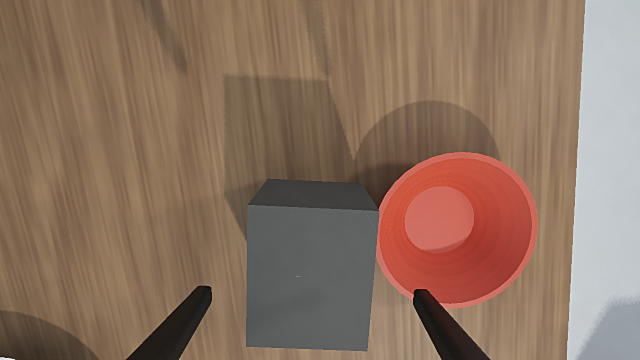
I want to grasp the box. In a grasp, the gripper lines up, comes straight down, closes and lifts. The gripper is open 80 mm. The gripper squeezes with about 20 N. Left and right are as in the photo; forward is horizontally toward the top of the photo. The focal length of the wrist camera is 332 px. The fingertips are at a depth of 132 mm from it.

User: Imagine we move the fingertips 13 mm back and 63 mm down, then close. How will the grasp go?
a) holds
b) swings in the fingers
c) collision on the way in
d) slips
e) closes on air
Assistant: a

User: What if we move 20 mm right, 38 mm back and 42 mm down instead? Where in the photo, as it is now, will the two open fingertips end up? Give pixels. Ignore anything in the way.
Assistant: (277, 318) and (424, 320)

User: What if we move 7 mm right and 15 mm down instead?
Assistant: (239, 276) and (419, 279)

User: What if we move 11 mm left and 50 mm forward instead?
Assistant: (172, 169) and (390, 173)

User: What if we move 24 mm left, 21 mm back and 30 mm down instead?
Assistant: (185, 302) and (346, 304)

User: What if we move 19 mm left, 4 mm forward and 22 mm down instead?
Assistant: (183, 262) and (358, 265)

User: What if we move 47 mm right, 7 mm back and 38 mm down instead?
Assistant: (326, 266) and (481, 269)

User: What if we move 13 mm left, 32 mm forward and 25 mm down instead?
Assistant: (195, 199) and (372, 202)
